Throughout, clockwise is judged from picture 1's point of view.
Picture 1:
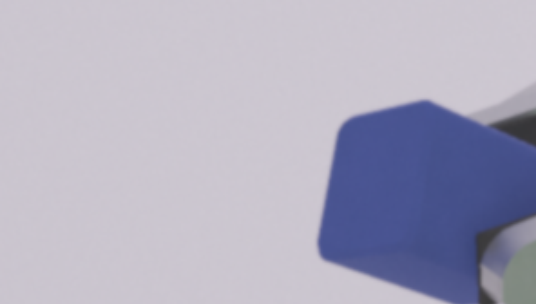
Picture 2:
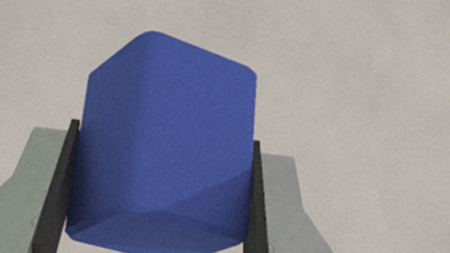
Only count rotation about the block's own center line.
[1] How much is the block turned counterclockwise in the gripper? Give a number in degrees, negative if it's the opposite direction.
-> 28

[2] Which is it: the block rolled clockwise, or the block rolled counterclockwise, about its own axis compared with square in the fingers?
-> Counterclockwise

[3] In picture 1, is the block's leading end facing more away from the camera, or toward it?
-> Toward
